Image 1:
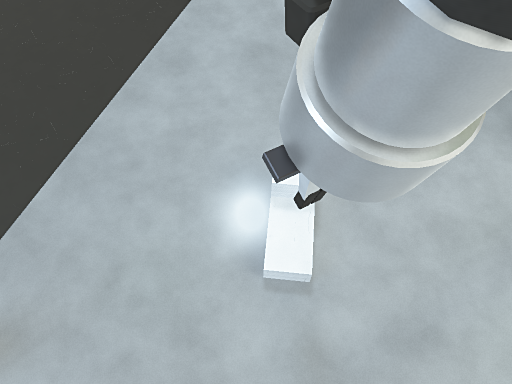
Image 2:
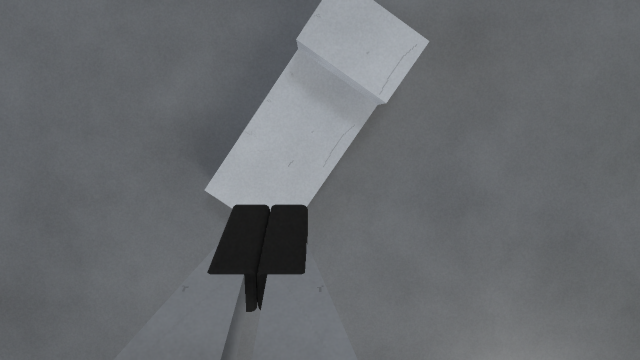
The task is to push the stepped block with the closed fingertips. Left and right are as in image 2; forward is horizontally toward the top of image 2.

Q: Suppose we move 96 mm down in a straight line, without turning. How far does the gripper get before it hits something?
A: About 77 mm
